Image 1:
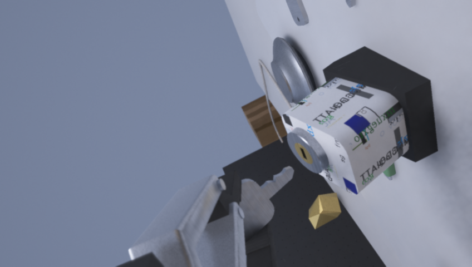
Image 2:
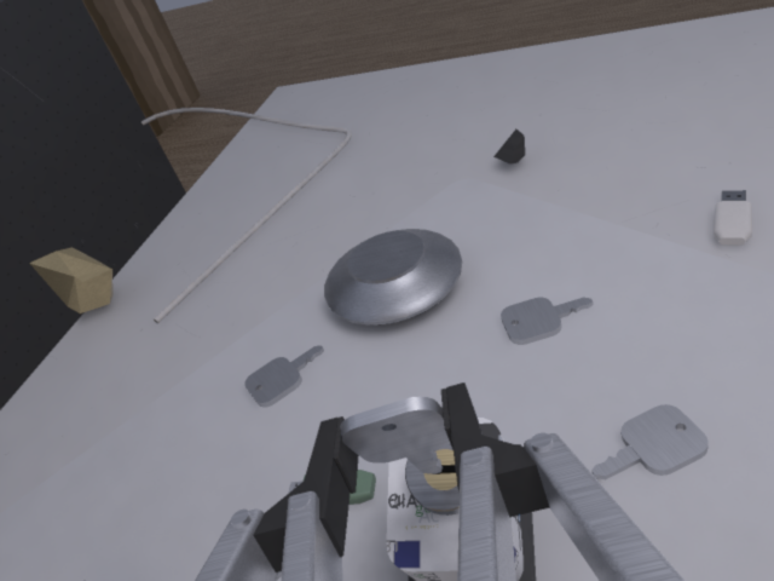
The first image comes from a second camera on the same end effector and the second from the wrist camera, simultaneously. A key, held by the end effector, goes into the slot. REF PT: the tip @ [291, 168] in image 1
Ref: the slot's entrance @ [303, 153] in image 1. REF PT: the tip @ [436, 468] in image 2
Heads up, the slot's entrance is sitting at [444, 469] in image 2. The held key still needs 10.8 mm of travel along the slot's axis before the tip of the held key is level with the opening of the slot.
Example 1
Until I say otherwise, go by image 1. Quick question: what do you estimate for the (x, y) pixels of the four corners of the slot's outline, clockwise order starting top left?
[299, 147], [303, 149], [307, 159], [303, 157]
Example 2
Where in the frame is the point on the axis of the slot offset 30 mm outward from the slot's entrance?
[258, 188]
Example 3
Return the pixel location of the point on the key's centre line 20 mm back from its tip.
[262, 194]
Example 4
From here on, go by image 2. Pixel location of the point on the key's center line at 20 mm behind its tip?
[414, 447]
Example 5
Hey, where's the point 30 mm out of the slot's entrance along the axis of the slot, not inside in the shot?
[420, 436]
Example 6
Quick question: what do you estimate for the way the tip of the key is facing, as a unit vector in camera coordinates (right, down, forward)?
[0.37, 0.52, 0.77]
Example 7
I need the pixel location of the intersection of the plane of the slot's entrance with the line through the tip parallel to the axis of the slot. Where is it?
[444, 479]
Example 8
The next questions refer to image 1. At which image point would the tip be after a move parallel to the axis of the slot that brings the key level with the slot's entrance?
[307, 155]
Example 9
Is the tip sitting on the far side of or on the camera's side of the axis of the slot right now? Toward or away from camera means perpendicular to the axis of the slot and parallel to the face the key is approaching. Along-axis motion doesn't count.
Camera's side
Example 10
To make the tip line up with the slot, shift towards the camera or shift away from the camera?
Away
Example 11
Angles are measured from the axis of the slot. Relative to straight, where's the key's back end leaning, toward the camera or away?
It's leaning away from the camera.
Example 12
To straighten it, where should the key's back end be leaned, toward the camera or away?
It should be leaned toward the camera.
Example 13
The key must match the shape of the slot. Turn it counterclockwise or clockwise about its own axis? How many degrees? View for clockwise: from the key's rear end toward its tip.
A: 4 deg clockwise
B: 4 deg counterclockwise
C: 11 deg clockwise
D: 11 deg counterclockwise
C
